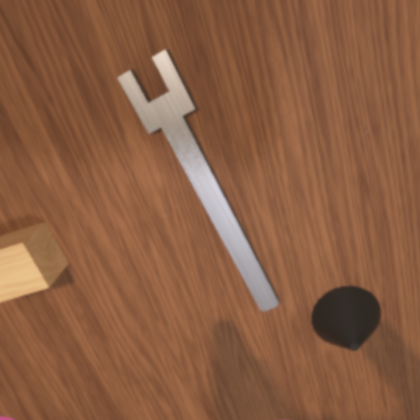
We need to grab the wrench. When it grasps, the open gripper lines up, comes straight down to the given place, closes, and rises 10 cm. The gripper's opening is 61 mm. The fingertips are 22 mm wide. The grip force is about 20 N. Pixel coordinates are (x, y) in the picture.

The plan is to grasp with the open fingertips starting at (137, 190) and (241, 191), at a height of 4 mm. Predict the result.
It's held firmly, and lifts cleanly.
